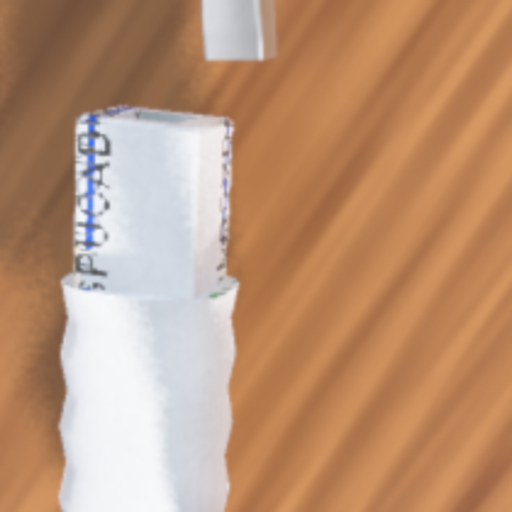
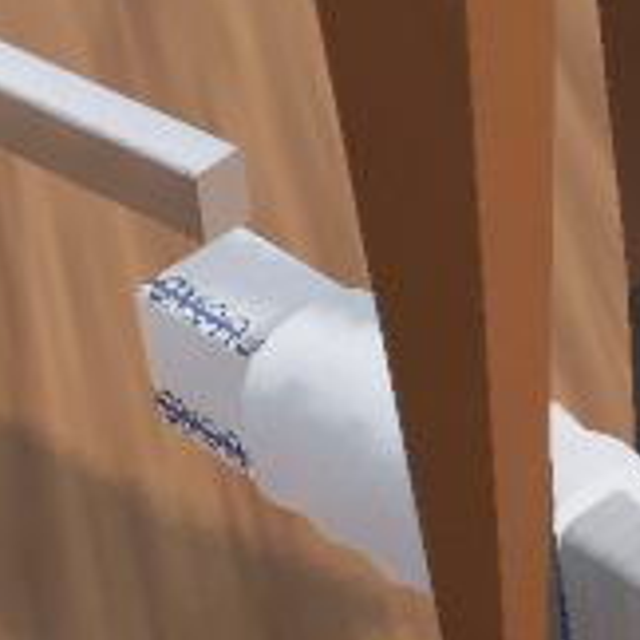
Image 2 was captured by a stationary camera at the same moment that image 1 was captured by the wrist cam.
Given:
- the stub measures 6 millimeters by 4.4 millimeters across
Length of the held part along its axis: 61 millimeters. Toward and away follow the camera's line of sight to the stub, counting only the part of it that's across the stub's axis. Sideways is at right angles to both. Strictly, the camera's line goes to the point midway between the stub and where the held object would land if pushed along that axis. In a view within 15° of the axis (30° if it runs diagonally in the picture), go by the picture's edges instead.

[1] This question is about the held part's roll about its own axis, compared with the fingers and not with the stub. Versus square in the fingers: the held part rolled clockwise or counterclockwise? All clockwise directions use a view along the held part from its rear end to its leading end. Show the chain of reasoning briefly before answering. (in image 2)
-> Across its leading end, its midline runs from (144, 355) to (253, 289)
Square in the fingers, that would run from (143, 350) to (253, 294)
So it's rolled about 5° counterclockwise
Final answer: Counterclockwise
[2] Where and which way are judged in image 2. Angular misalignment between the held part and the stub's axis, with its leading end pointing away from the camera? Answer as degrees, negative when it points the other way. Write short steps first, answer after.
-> If it were straight, the held part would be seen about 51° from end-on
It's seen about 47° from end-on
Its rear end leans 51 - 47 = 4° toward the camera, so its leading end points away from the camera
Final answer: 4
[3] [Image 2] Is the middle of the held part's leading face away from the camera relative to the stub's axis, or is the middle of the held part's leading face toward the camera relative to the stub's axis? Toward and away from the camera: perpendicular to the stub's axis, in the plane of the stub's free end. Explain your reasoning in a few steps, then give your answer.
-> Image 2: leading end at (198, 322), stub at (224, 197)
Image 1: leading end at (157, 116), stub at (241, 58)
Let g be the gap along the axis, d the offset away from image 2's camera, and s the offset downward in image 2
s ≈ 8.2 mm
In image 2 it looks 1.9 mm out along the axis: 0.77 g + 0.63 d - 0.01 s = 1.9
In image 1 it looks 4.3 mm out along the axis: 1.0 g - 0.02 d - 0.03 s = 4.3
Solving: g = 4.5 mm, d = -2.4 mm
Final answer: Toward
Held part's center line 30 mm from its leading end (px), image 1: (146, 487)
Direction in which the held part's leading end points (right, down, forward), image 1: [0.10, -0.94, -0.33]
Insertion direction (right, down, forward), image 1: [0.00, -0.95, -0.32]
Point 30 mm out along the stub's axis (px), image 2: (555, 349)
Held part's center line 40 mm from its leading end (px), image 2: (609, 577)
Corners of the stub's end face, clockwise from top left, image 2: (195, 175), (241, 145), (252, 218), (206, 249)
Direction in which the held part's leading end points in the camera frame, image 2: [-0.62, -0.27, 0.73]
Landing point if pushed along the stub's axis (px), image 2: (152, 299)
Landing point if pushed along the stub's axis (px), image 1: (153, 56)
